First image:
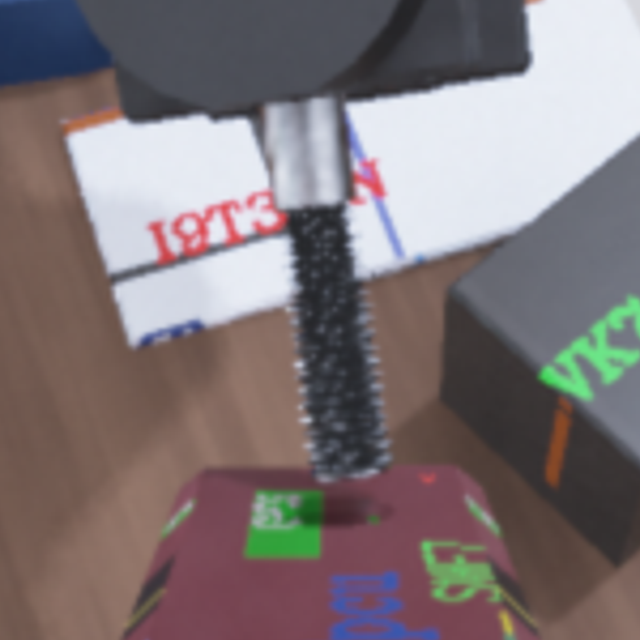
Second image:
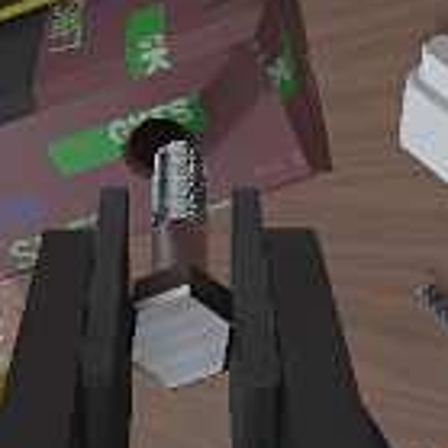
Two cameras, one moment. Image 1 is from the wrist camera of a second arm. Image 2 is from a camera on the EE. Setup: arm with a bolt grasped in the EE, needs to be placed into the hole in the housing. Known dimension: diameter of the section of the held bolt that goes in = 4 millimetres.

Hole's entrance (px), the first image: x=330, y=511
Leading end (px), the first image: x=351, y=473
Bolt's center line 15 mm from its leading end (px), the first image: x=307, y=144
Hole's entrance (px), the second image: x=159, y=148
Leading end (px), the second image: x=179, y=164
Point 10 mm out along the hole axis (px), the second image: x=158, y=225
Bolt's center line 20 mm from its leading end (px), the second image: x=180, y=304
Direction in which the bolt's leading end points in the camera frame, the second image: [0.01, -0.23, 0.97]
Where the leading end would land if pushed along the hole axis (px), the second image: x=179, y=153
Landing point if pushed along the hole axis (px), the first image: x=351, y=505
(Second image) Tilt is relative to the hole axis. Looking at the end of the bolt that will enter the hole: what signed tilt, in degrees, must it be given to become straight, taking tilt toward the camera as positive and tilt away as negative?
8°
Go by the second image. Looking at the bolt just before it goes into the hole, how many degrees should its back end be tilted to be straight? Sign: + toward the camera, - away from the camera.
-8°
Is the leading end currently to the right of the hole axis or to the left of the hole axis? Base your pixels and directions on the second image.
Right
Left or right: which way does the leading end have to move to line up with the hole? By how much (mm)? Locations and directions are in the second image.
Left, 1.5 mm
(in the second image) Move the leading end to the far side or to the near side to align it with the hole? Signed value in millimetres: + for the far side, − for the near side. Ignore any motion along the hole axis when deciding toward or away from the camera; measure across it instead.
-0.5
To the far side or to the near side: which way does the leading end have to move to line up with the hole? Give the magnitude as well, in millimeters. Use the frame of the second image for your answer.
Near side, 0.5 mm
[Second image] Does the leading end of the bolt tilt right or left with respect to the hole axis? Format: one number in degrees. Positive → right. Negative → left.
0
